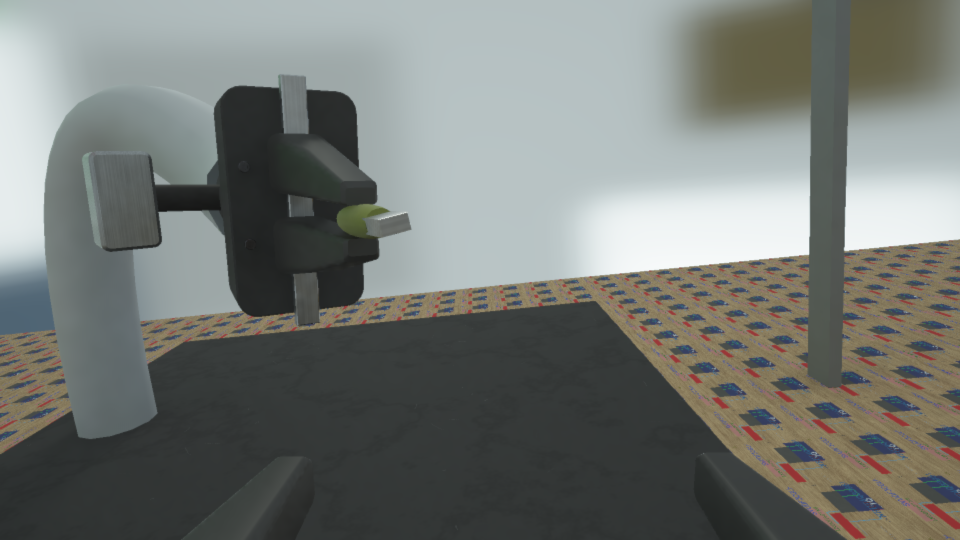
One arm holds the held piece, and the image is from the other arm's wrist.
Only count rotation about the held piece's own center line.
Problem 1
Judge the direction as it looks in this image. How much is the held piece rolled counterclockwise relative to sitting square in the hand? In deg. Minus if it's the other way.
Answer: +12
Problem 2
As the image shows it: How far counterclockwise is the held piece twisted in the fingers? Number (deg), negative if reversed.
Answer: +12
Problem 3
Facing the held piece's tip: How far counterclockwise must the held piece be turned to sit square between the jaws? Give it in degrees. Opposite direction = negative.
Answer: -12
